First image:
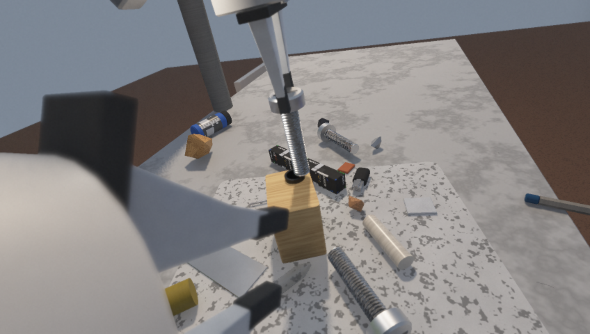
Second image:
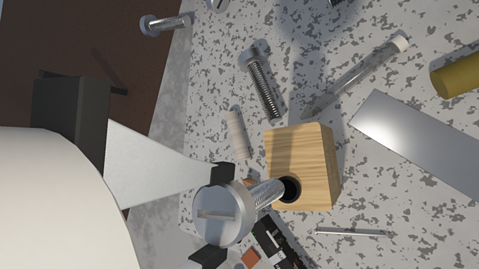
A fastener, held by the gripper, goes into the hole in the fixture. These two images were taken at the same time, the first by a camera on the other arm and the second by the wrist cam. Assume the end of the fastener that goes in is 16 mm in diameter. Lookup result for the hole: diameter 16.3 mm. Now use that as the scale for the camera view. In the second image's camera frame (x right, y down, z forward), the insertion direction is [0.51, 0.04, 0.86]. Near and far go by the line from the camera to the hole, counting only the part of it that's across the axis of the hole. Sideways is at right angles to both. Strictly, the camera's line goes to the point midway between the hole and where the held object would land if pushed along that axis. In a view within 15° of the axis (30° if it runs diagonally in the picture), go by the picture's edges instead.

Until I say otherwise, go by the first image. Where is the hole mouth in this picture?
(294, 174)

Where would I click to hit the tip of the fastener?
(302, 171)

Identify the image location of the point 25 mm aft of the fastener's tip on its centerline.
(297, 150)

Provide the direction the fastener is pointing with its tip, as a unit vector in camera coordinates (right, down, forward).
[0.19, 0.82, 0.54]

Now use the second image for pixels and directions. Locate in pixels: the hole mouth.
(286, 189)

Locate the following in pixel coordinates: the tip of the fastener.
(275, 188)

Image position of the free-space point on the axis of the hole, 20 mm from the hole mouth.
(277, 194)

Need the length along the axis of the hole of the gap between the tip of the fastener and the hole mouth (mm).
2.0

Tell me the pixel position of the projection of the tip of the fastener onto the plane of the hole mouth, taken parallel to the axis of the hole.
(276, 187)

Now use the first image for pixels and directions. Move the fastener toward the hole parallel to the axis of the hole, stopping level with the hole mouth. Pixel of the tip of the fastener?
(302, 173)

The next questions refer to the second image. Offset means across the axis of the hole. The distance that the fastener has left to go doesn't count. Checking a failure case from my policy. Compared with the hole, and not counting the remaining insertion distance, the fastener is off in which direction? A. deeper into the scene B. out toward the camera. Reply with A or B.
A

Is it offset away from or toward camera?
Away

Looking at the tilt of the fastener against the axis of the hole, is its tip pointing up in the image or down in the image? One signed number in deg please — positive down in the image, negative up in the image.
0.1

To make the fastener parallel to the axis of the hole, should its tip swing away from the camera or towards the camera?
towards

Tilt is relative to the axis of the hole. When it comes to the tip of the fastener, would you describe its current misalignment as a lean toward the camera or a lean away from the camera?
Away

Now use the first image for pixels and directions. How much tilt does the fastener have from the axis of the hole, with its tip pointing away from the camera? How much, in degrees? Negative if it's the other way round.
0.8
